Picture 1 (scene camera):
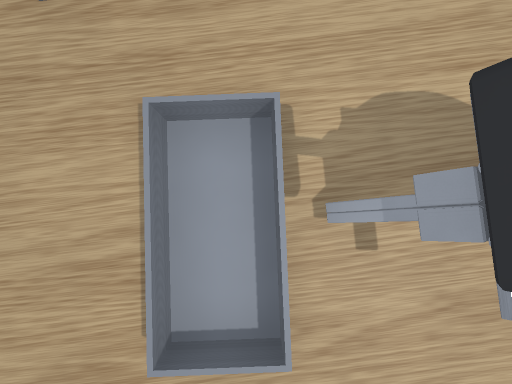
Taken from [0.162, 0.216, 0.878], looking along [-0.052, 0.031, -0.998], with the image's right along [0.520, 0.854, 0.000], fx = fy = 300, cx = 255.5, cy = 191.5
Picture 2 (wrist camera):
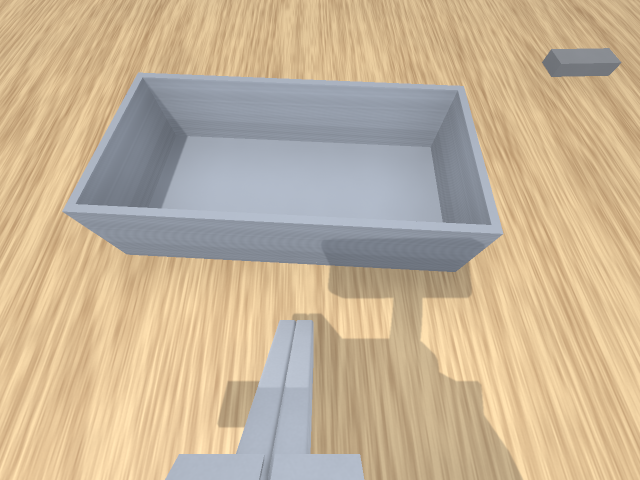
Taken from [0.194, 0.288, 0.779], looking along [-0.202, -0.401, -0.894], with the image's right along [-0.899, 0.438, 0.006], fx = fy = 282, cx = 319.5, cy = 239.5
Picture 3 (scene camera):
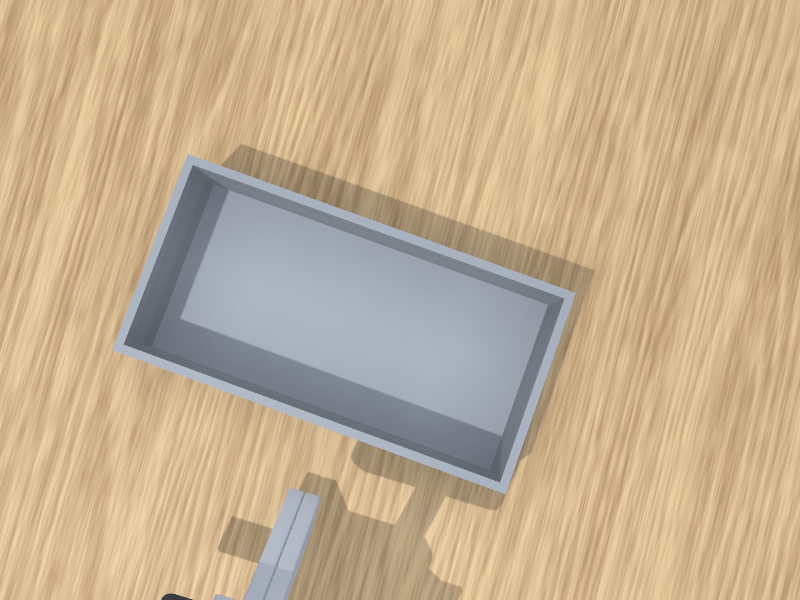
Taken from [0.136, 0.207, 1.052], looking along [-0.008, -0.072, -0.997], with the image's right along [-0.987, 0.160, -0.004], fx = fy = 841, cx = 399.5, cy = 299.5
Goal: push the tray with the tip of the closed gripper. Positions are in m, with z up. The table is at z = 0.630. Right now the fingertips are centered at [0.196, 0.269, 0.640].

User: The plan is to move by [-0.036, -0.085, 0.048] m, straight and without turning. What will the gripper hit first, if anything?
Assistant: The tray

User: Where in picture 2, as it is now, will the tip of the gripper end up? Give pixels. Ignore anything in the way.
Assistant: [285, 118]

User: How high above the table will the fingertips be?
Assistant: 0.058 m

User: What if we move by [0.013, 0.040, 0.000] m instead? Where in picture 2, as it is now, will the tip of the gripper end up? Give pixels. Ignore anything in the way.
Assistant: [308, 452]

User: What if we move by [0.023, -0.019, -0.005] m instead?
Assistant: [237, 328]
